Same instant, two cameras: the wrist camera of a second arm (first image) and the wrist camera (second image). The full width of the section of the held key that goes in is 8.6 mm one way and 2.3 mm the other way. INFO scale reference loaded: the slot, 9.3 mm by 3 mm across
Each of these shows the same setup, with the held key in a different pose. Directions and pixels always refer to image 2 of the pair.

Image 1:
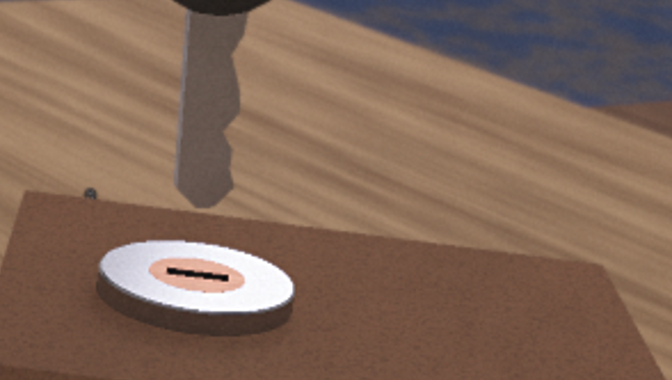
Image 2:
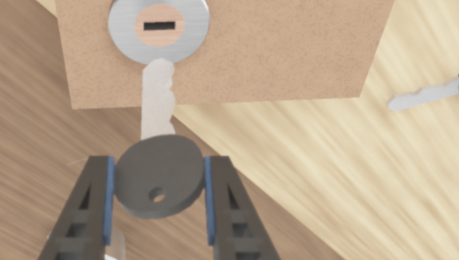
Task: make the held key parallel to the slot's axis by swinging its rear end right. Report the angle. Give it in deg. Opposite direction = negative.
+4

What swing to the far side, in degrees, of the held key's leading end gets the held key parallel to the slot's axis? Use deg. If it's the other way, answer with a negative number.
+2

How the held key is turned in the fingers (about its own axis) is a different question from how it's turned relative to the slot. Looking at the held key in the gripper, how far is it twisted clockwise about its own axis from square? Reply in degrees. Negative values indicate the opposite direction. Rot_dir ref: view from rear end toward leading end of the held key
-17

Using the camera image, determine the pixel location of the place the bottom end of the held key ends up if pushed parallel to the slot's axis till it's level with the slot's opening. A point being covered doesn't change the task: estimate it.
[156, 36]

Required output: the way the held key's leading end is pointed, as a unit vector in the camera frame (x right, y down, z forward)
[0.00, -0.79, 0.61]

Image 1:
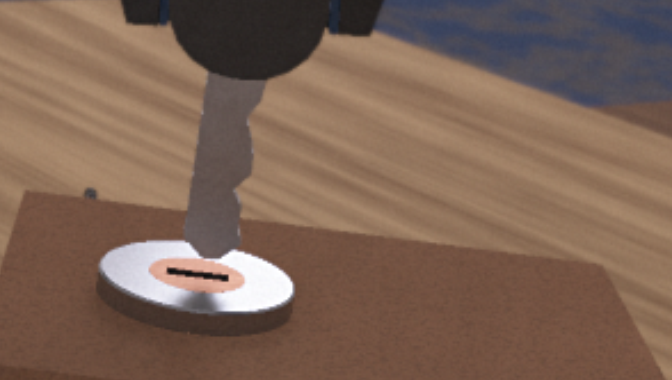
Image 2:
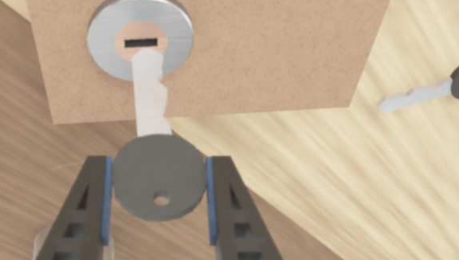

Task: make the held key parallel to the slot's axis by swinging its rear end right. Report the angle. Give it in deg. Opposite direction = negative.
0

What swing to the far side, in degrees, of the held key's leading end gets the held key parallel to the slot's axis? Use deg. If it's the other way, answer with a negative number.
+7

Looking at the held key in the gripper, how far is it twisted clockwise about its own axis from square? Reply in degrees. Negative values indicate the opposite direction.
+1

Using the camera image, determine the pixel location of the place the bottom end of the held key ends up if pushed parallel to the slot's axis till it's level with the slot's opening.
[146, 43]

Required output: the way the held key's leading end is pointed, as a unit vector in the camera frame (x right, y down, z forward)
[-0.08, -0.86, 0.51]

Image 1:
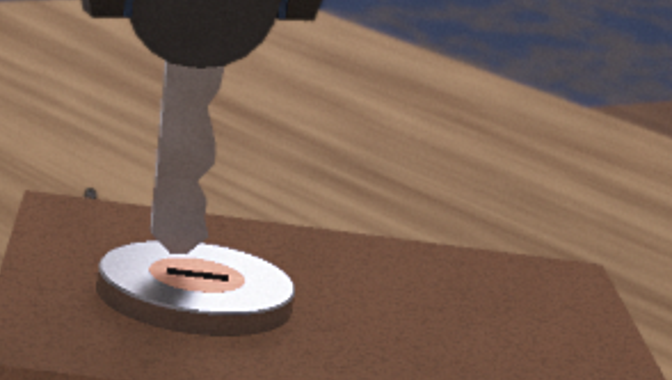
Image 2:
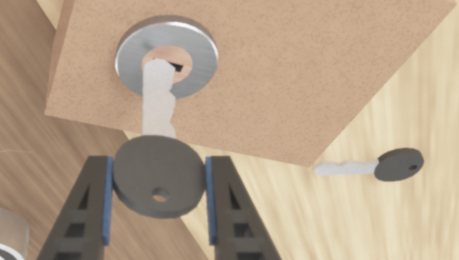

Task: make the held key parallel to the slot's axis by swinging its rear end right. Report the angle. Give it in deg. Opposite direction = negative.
+2

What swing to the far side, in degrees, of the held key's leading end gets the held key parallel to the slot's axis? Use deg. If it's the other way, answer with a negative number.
-1

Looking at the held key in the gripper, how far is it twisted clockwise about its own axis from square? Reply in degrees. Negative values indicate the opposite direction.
+10

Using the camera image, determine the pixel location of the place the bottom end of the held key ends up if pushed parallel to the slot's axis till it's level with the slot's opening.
[158, 56]

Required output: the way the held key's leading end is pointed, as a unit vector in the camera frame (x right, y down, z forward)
[0.00, -0.79, 0.61]

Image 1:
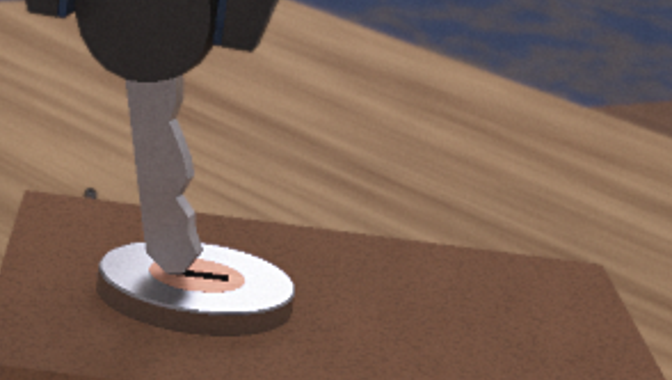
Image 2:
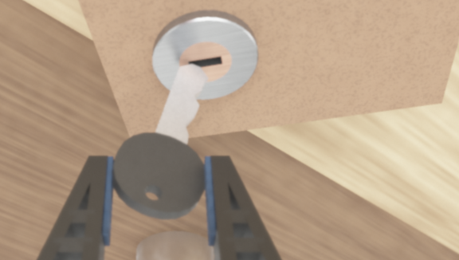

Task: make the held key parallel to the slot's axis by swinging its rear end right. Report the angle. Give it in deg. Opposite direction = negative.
+14

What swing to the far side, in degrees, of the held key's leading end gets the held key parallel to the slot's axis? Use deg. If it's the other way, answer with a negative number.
-4

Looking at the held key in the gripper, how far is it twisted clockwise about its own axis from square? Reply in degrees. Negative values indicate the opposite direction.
+16

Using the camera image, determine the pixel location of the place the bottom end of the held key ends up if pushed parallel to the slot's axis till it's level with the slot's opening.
[195, 67]

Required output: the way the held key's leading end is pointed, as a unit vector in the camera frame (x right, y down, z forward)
[0.25, -0.75, 0.62]
